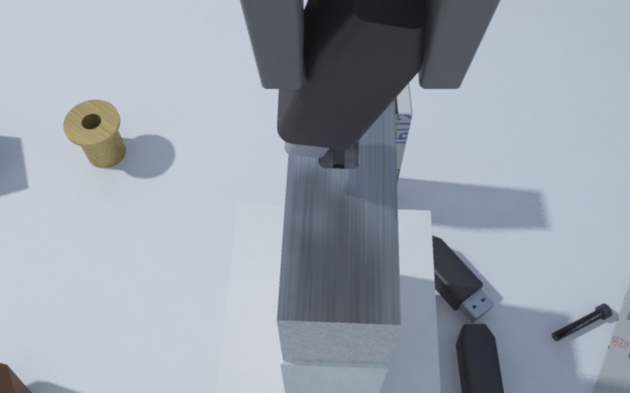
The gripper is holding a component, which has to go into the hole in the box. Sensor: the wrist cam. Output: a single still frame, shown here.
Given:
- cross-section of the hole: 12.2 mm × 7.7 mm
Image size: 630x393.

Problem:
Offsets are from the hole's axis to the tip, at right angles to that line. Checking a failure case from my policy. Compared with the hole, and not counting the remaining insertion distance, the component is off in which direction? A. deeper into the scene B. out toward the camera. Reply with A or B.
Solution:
B

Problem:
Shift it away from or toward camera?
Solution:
Away

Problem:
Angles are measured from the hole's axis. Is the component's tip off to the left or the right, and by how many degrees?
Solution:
The left, 14°

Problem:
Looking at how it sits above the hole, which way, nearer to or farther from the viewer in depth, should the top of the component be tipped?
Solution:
Away from the viewer

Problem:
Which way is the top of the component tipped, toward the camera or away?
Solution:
toward
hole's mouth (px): (339, 141)
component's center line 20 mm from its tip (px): (337, 73)
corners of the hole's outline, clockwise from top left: (320, 114), (360, 115), (360, 169), (317, 168)
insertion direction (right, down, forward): [0.00, 0.49, 0.87]

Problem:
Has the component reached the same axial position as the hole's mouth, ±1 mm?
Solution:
no
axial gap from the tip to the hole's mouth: 10 mm
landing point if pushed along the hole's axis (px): (305, 158)
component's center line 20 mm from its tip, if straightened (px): (303, 42)
